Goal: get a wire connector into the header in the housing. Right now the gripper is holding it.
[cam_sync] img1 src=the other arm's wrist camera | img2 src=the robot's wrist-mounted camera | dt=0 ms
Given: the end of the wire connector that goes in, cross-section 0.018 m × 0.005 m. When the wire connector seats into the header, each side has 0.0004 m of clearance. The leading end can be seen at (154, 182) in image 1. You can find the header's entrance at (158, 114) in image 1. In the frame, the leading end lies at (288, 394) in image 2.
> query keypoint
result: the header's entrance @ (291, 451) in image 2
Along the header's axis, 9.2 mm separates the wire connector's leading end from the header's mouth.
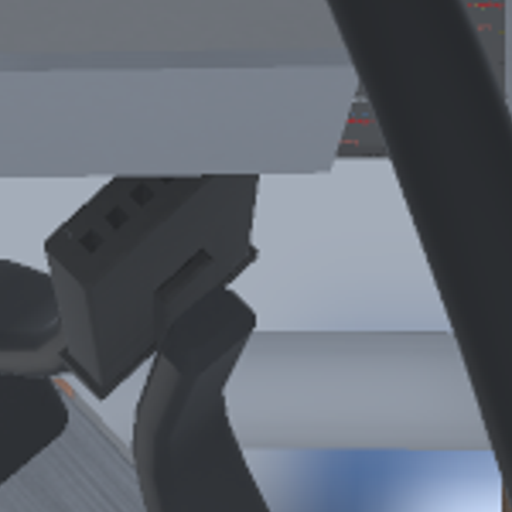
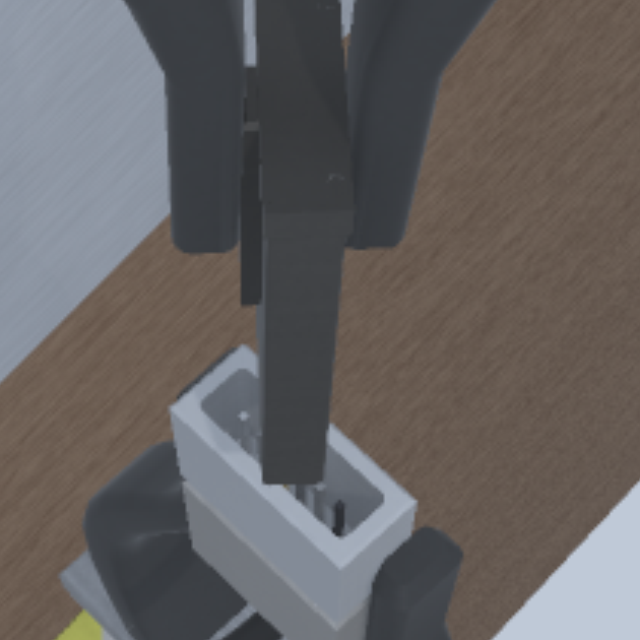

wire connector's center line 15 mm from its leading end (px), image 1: (156, 254)
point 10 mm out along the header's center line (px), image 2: (290, 390)
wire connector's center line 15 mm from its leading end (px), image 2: (294, 261)
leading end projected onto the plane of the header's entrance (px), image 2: (289, 450)
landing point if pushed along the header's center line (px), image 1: (161, 114)
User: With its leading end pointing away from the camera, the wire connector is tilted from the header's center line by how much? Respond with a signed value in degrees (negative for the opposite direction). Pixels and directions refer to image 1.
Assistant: -7
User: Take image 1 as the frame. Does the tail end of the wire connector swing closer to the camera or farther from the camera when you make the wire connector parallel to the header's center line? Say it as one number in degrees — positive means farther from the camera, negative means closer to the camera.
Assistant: -7
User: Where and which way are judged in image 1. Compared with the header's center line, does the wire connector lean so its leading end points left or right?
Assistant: left
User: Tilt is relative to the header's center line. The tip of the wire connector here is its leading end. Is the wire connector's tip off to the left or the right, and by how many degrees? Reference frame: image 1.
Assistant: The left, 3°
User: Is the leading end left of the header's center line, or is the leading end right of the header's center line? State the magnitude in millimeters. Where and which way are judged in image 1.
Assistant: 0.2 mm right
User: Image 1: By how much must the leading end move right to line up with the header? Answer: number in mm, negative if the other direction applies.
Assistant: -0.2
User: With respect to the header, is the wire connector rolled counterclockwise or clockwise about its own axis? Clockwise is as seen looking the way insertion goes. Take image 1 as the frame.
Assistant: clockwise
